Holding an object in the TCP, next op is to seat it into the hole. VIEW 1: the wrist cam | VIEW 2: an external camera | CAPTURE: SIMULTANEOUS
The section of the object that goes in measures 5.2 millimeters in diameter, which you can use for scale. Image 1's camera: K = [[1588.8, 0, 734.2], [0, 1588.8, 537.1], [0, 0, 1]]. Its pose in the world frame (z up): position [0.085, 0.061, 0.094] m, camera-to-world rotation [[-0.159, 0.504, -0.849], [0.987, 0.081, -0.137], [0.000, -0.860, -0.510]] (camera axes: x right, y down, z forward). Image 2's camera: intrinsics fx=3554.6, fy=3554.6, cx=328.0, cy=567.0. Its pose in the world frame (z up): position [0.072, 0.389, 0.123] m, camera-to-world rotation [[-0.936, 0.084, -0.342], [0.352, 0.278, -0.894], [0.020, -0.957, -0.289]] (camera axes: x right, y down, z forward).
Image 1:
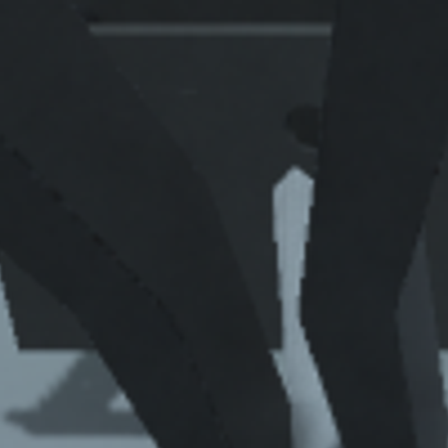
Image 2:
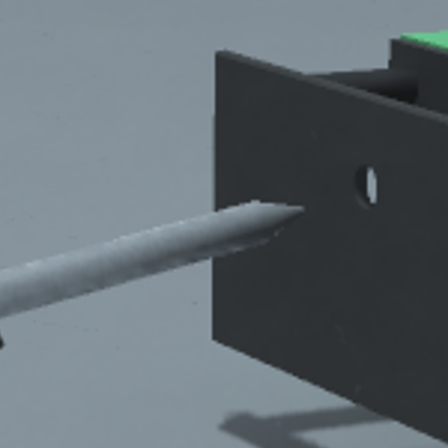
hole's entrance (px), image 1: (309, 128)
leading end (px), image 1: (295, 171)
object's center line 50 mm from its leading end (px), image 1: (319, 388)
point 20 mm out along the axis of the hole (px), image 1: (265, 183)
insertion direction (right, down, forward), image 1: [0.00, -0.51, 0.86]
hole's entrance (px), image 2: (365, 186)
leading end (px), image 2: (303, 210)
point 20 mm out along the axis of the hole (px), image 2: (222, 199)
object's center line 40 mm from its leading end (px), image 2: (55, 279)
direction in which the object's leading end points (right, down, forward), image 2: [0.71, -0.26, 0.66]
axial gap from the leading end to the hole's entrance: 8.9 mm
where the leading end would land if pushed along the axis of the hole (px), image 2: (365, 204)
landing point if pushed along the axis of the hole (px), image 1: (313, 147)
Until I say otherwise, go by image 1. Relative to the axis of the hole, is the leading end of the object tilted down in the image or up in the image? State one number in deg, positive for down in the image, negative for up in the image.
-4.5
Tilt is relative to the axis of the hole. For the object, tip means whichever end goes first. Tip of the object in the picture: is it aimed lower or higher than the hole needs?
higher
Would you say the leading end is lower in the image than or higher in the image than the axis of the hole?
lower
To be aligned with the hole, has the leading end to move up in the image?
yes
